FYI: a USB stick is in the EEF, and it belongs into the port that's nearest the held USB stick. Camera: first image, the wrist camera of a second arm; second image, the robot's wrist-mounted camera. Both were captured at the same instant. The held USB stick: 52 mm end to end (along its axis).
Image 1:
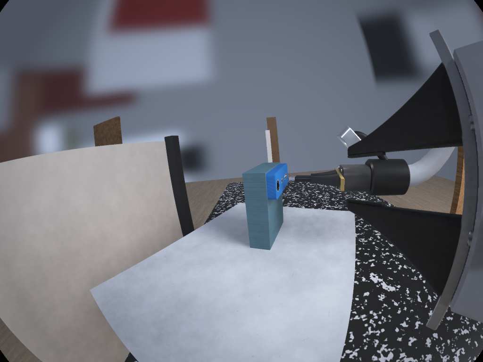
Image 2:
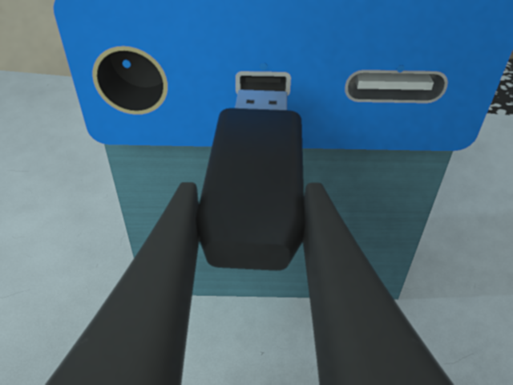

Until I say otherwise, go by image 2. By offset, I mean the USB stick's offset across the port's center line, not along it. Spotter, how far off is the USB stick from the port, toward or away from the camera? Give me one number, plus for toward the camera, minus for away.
+3 mm

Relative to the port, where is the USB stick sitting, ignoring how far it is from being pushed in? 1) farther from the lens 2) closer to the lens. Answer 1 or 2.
2

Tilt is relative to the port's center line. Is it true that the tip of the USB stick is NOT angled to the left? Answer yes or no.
yes

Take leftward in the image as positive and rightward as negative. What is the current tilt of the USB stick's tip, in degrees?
-2°

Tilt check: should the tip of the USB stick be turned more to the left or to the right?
left
